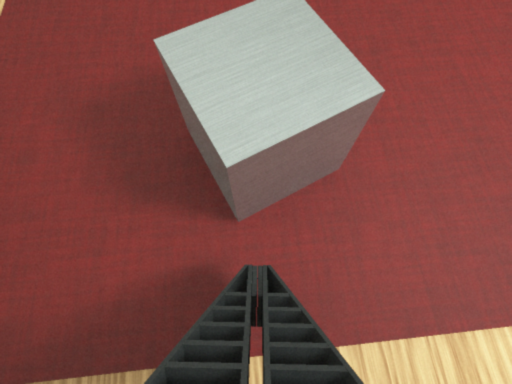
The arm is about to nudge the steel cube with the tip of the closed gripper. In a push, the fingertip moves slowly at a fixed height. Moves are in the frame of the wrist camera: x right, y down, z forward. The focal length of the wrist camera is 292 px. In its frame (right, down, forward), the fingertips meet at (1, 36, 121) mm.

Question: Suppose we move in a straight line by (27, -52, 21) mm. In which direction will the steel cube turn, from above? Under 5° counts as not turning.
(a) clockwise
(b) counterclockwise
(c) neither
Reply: b

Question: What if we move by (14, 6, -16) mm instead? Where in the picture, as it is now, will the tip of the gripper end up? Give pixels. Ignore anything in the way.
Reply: (297, 309)

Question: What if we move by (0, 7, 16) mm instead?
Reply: (257, 284)

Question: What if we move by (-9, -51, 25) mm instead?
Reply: (239, 163)

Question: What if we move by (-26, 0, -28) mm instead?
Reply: (176, 306)

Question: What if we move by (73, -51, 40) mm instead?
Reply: (389, 166)

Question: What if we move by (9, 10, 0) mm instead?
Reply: (278, 304)
